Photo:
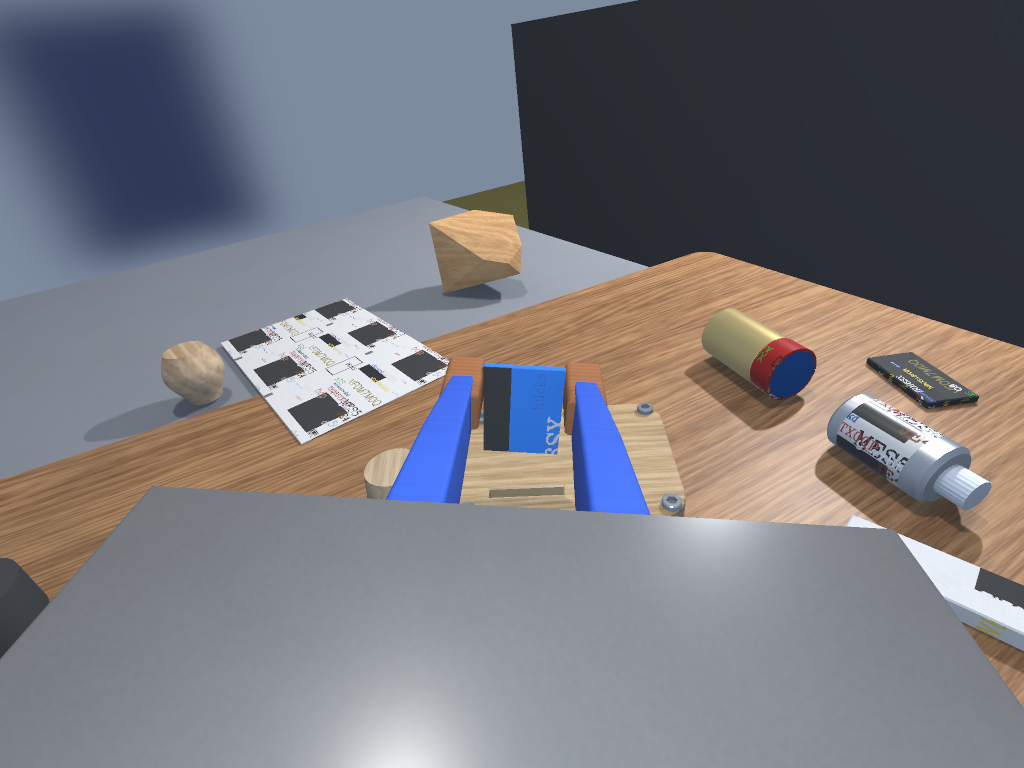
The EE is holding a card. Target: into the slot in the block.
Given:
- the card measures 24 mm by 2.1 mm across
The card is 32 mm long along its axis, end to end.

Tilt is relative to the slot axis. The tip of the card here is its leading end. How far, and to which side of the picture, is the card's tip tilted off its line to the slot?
8° to the left
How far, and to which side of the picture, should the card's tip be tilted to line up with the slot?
8° to the right
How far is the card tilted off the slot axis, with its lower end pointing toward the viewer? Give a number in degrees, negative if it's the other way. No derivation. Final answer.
-1
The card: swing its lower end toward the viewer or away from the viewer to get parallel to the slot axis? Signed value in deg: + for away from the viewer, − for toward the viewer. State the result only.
-1
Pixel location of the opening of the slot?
x=525, y=491
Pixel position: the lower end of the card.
x=520, y=450
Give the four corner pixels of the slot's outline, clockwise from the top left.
x=489, y=489, x=563, y=485, x=563, y=493, x=488, y=497
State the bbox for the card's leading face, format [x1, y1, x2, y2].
[483, 446, 557, 454]
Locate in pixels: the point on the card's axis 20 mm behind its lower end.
x=523, y=400
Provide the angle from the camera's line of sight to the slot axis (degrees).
46
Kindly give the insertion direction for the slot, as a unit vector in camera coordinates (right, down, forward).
[0.10, 0.84, 0.54]
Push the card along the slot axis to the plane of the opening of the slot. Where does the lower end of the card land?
x=525, y=491
